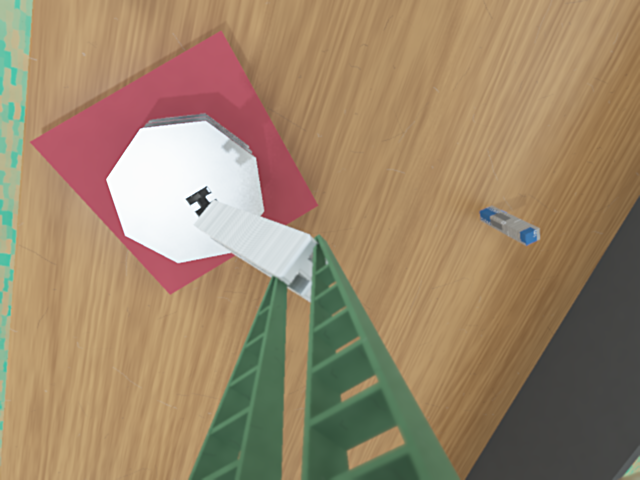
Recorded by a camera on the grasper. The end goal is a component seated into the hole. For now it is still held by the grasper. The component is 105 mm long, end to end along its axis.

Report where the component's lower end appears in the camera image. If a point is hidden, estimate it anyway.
(214, 221)

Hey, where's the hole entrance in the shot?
(203, 202)

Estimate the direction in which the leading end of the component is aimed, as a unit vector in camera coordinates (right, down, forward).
[-0.56, -0.21, 0.80]

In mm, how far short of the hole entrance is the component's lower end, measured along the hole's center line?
Hard to tell at this size: probably 70 to 103 mm. A closer look would help.

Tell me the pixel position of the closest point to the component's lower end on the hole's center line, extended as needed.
(203, 248)

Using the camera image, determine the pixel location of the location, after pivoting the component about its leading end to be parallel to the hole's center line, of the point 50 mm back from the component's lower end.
(217, 259)

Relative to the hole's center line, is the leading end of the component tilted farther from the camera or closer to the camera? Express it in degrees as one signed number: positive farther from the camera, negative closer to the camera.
+10

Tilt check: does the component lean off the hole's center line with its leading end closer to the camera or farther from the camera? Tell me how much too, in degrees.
farther, 10°

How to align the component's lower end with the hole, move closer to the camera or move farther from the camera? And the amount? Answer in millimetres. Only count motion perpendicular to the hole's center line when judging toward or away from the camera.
farther, 17 mm

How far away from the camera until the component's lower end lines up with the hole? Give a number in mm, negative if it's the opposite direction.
+17

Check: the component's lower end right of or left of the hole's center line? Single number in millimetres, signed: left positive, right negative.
-7

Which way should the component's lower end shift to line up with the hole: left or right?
left

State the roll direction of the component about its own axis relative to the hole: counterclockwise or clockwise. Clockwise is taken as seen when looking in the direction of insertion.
counterclockwise

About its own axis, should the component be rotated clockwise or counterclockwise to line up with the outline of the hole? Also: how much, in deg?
clockwise, 14°

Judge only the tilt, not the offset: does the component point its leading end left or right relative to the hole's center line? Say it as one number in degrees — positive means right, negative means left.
-18

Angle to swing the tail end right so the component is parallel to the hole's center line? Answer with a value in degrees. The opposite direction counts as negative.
-18

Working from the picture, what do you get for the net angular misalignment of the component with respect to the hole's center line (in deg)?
20°
